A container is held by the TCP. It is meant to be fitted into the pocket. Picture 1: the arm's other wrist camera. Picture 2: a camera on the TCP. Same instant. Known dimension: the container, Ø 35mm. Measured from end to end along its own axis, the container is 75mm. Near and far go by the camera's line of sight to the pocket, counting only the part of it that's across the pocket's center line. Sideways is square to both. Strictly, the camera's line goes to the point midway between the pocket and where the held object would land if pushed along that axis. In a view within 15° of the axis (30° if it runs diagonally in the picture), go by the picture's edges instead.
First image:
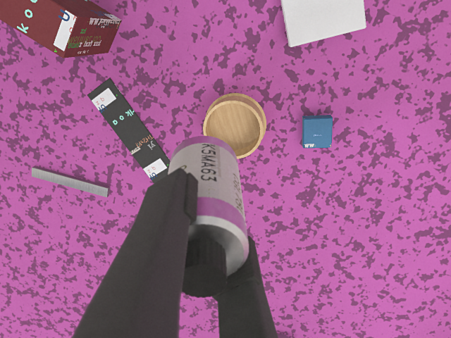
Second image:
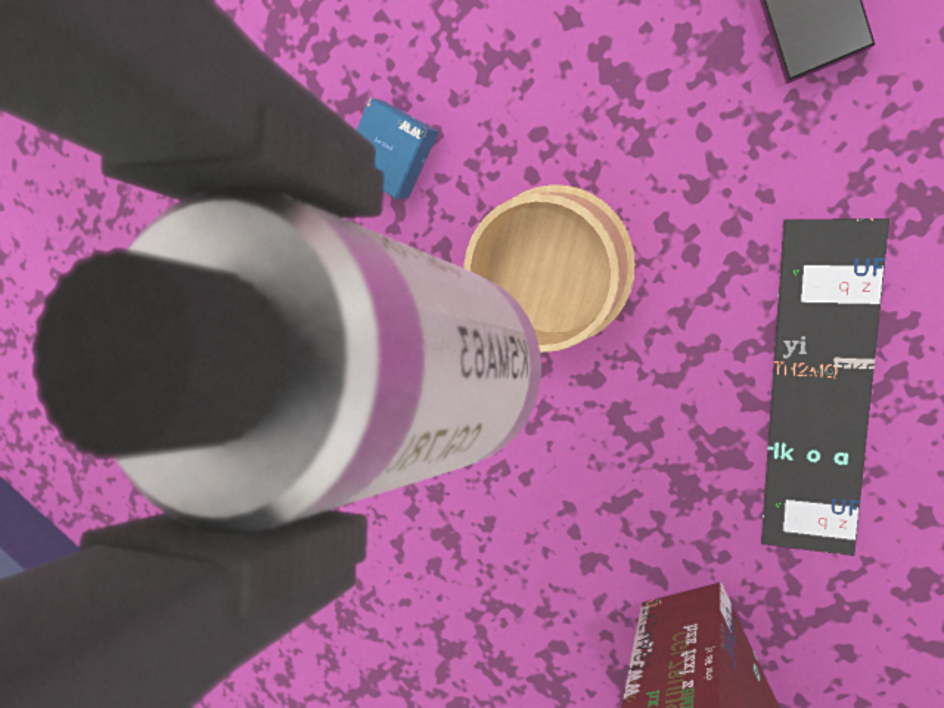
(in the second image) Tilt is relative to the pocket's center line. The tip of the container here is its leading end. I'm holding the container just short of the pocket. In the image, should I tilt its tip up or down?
Up
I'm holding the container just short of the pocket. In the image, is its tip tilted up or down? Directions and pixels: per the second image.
Down
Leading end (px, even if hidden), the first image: (204, 163)
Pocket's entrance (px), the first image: (232, 130)
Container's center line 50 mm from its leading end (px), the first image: (202, 230)
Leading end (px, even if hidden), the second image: (450, 368)
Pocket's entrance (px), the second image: (538, 274)
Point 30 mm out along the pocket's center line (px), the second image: (508, 290)
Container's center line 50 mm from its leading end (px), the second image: (288, 361)
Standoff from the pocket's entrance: 80.0 mm
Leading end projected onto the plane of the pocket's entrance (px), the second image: (550, 298)
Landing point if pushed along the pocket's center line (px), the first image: (223, 125)
